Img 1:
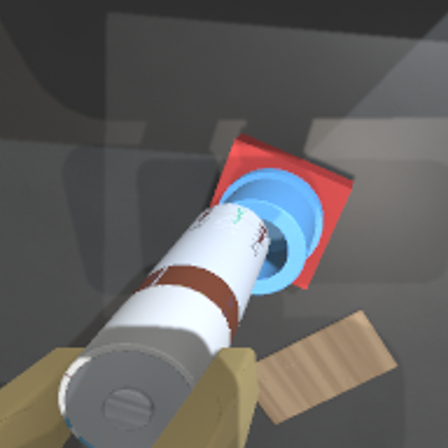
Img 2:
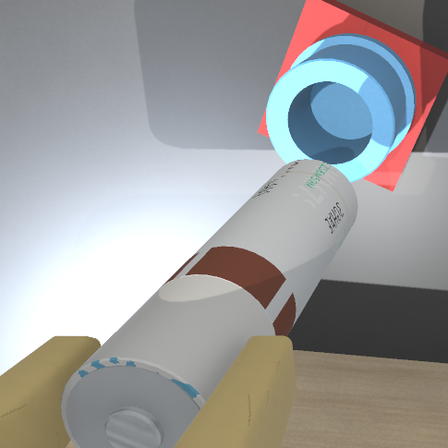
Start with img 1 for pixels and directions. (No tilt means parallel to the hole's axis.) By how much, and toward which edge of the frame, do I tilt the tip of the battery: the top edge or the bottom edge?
2° toward the top edge

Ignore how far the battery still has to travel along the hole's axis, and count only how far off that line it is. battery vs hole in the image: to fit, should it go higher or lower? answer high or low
low

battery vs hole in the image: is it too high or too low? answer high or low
high

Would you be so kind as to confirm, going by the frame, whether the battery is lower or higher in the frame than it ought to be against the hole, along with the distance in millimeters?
Higher, 10.8 mm

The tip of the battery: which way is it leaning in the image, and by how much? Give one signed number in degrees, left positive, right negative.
3°

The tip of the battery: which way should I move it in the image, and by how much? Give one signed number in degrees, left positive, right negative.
-3°

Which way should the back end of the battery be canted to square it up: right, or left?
It should be canted left.
